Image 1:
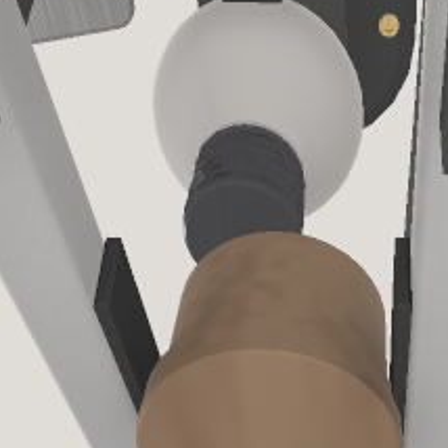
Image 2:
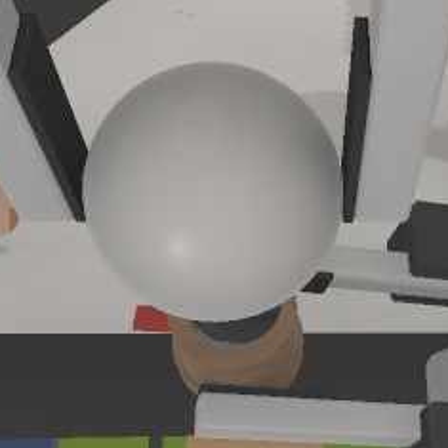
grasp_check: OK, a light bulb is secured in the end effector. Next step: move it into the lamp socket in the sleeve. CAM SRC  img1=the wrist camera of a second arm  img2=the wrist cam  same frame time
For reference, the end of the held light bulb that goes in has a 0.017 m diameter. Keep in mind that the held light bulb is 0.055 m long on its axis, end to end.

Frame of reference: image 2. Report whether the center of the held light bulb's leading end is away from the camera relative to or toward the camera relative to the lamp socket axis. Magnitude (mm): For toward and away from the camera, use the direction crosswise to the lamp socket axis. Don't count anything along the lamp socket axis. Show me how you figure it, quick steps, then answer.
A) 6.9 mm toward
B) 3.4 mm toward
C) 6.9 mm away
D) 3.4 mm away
Image 2: leading end at (236, 302), lamp socket at (232, 306)
Image 1: leading end at (242, 238), lamp socket at (283, 325)
Let g be the gap along the axis, d the offset away from image 2's camera, and s the offset to the right in image 2
s ≈ 1.0 mm
In image 2 it looks 0.5 mm out along the axis: 0.41 g + 0.91 d - 0.01 s = 0.5
In image 1 it looks 10.9 mm out along the axis: 0.6 g - 0.02 d + 0.8 s = 10.9
Solving: g = 16.6 mm, d = -6.9 mm
Answer: A
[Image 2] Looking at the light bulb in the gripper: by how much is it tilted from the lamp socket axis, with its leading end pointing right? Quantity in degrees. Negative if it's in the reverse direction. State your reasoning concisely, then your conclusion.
Leading end at (236, 302)
50 mm back along its center line: (206, 142)
If it were straight, that would be at (209, 136)
The difference has a component of 4.6 px left
At about 8.22 px/mm, that's 4.6 / 8.22 = 0.6 mm
Its rear end leans asin(0.6 / 50) = 1° that way, so its leading end points right
Answer: 1
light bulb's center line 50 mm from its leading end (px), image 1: (264, 84)
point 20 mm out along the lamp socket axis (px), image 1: (292, 239)
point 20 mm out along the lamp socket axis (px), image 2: (224, 261)
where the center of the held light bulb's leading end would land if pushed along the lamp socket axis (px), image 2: (242, 336)
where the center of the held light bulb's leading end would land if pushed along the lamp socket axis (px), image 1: (230, 310)
